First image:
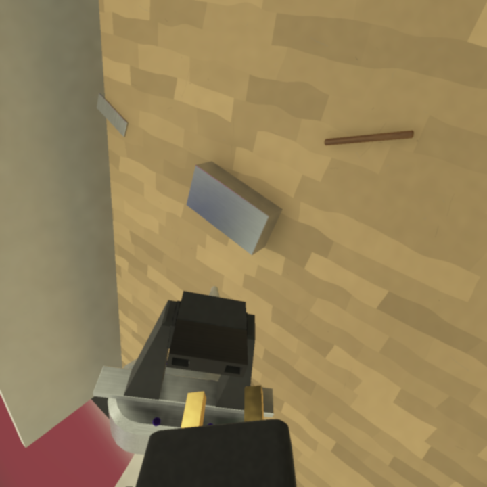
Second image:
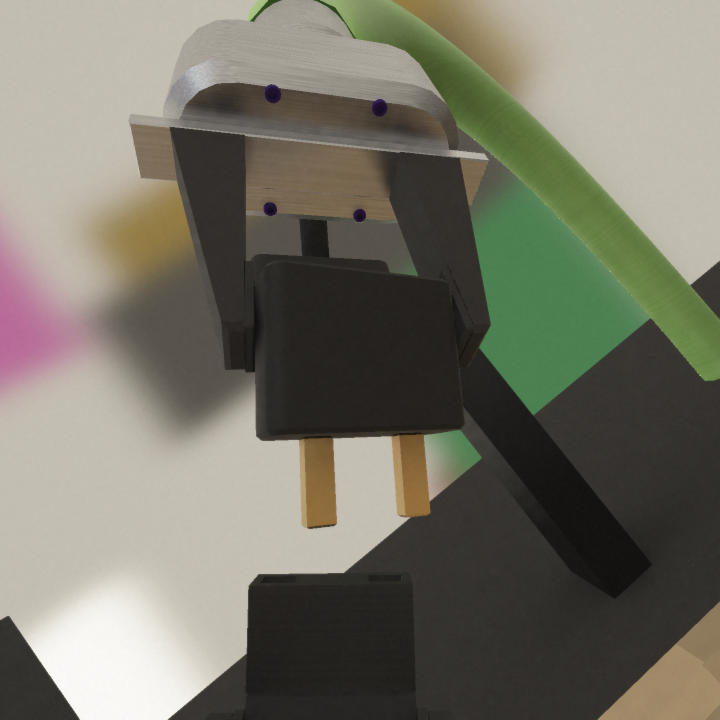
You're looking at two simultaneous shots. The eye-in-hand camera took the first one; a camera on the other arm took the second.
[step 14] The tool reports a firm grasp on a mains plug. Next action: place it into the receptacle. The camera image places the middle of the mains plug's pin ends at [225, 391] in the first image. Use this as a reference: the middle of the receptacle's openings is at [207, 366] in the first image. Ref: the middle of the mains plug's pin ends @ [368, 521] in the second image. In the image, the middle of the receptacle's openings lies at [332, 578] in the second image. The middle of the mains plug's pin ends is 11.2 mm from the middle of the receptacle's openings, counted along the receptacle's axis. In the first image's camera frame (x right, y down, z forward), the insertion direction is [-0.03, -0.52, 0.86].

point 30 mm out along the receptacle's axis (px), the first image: [199, 443]
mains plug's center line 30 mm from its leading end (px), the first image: [218, 480]
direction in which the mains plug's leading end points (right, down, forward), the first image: [0.00, -0.47, 0.88]
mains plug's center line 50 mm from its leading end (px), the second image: [355, 299]
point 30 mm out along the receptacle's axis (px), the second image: [331, 432]
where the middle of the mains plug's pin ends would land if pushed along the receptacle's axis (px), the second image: [369, 576]
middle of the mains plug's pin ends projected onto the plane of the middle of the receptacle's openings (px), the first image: [226, 366]
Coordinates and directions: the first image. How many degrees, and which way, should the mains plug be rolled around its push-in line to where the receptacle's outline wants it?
24° clockwise.
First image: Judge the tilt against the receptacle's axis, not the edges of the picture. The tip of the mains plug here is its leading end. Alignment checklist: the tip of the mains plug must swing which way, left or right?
left
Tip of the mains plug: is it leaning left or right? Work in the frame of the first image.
Right.
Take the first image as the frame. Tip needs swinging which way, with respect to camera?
Toward the camera.
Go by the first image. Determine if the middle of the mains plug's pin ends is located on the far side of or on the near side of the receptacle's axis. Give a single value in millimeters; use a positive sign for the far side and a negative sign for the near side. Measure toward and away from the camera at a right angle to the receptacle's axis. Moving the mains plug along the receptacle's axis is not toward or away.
0.0
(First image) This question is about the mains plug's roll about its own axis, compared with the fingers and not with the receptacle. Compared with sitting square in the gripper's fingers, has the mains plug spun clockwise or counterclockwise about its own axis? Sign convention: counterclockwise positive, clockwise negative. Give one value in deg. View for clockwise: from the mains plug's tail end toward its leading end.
10
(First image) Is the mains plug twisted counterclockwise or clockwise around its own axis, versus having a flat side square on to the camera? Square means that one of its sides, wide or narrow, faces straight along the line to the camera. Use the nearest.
counterclockwise
